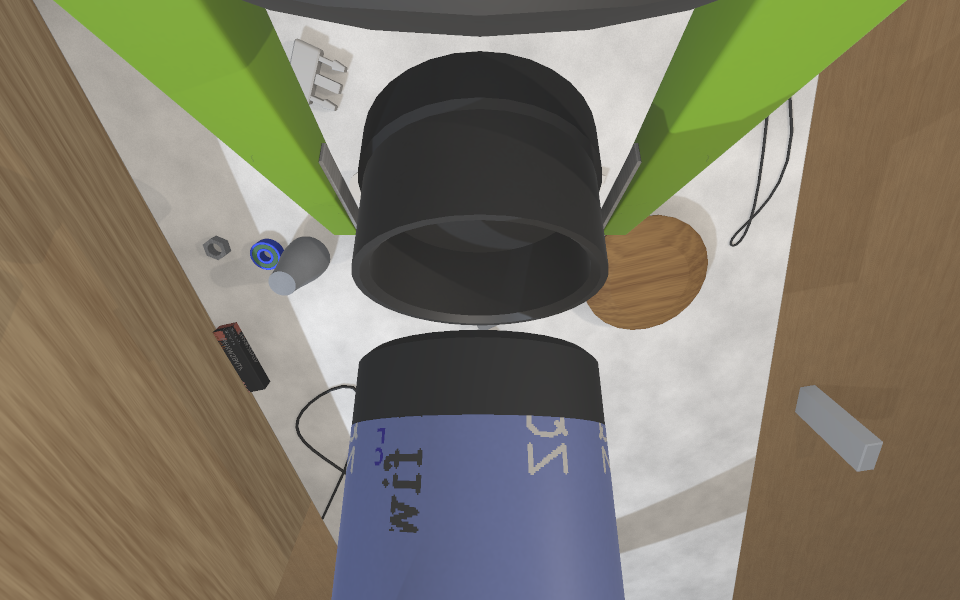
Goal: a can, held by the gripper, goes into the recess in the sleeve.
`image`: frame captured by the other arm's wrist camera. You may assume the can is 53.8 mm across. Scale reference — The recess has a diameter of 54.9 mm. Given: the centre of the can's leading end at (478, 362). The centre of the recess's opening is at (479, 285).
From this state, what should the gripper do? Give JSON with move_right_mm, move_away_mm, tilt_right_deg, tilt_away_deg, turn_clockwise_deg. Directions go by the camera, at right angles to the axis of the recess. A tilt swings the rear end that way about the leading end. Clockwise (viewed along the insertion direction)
{"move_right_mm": 0.3, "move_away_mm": -0.1, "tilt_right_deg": 0, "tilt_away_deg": 0, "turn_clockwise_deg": 0}
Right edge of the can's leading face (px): (584, 363)
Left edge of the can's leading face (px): (372, 362)
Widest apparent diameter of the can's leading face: 217 px
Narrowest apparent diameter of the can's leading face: 53 px
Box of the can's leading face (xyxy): [370, 330, 587, 383]
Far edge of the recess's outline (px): (479, 321)
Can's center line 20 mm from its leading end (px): (478, 454)
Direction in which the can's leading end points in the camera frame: [0.00, -0.92, 0.38]
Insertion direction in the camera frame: [0.00, -0.92, 0.38]
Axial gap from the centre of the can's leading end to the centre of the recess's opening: 19.9 mm
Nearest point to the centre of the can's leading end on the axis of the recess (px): (479, 362)
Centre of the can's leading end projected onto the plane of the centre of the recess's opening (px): (478, 285)
